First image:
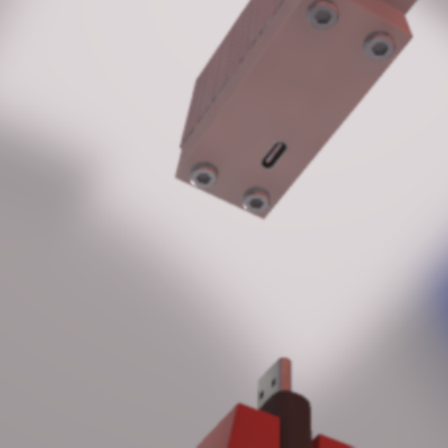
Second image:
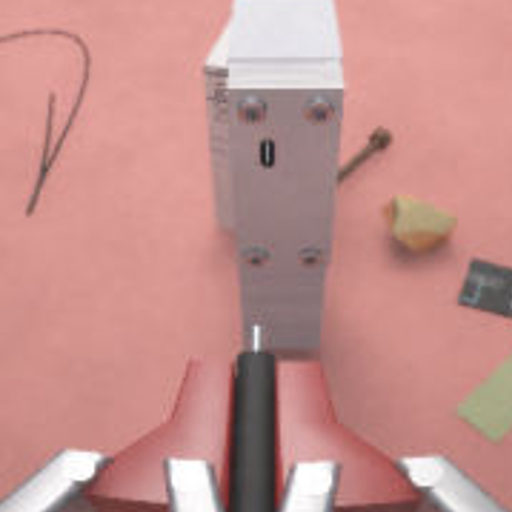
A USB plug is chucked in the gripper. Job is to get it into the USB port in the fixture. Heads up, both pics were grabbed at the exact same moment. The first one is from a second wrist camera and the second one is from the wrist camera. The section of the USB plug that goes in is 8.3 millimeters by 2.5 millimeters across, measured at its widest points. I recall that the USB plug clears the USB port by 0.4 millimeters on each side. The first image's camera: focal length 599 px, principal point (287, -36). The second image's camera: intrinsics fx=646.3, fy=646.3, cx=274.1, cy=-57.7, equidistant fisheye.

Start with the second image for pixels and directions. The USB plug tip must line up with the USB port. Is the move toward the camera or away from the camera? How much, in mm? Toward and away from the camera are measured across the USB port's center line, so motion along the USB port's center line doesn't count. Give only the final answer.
0.1 mm toward
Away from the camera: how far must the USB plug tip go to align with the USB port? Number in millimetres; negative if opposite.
-0.1
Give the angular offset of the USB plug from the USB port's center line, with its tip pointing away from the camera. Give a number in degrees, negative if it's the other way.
0
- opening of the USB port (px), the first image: (273, 155)
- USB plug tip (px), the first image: (274, 370)
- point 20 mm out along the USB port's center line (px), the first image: (271, 220)
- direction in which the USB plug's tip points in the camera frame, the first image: [0.00, -0.40, 0.92]
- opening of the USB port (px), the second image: (267, 153)
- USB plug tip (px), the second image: (257, 336)
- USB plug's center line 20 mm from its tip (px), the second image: (255, 433)
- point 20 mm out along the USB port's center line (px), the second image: (266, 215)
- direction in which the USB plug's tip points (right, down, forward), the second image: [0.00, -0.40, 0.92]
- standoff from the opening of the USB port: 50.9 mm
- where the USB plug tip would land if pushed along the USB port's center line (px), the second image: (261, 153)
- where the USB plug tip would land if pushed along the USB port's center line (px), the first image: (278, 157)
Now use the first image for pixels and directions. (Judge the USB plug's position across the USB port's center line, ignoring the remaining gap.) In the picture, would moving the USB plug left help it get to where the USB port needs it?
Yes
